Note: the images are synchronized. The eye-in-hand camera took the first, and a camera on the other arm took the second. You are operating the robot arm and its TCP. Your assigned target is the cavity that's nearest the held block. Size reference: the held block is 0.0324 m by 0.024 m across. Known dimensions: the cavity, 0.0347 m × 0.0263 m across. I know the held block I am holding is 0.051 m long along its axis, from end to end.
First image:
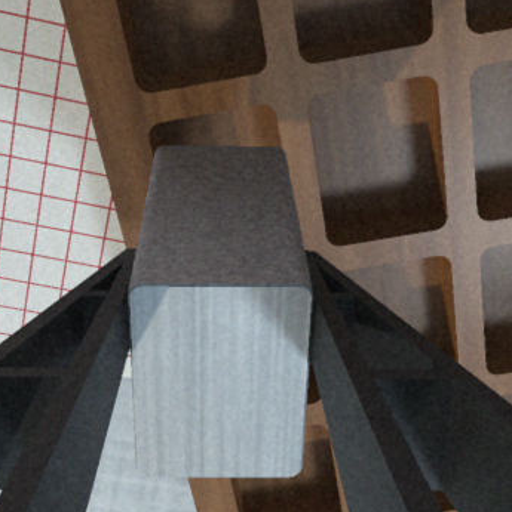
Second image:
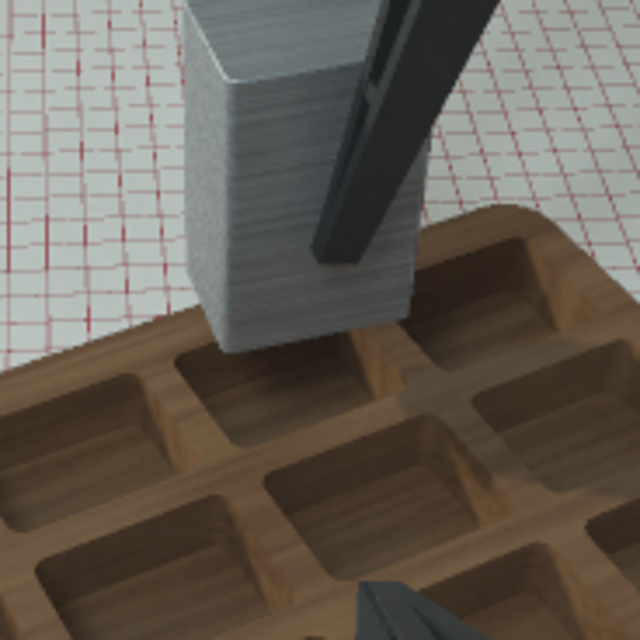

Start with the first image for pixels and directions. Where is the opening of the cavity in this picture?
[225, 191]
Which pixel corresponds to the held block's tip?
[219, 225]
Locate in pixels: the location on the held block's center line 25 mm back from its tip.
[219, 292]
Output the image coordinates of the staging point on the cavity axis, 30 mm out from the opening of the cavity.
[227, 258]
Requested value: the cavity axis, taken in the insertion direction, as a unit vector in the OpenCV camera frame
[-0.02, -0.44, 0.90]
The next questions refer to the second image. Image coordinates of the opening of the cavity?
[290, 372]
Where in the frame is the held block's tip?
[295, 291]
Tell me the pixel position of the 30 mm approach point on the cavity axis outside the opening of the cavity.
[298, 236]
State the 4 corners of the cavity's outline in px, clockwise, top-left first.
[168, 357], [337, 298], [414, 387], [238, 453]
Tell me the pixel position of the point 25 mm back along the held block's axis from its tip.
[302, 167]
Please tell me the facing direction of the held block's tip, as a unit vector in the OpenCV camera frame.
[0.01, 0.64, 0.76]
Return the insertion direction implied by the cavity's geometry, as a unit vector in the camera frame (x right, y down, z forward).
[0.01, 0.64, 0.76]
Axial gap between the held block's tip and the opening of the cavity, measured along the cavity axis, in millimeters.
17 mm
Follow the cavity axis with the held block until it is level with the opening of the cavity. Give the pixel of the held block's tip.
[290, 367]
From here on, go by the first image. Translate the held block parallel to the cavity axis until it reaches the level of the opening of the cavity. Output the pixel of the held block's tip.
[219, 189]
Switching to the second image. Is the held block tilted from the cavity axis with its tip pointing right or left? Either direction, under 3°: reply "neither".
neither
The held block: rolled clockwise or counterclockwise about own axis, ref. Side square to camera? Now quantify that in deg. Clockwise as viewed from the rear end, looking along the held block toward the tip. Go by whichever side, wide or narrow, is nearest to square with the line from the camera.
21° counterclockwise
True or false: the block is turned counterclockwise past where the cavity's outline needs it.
False
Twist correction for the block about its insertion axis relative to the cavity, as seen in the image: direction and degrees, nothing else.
counterclockwise 11°
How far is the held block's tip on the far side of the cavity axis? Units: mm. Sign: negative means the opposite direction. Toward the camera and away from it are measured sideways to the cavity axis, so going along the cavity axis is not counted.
1
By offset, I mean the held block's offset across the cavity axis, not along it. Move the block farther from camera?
No
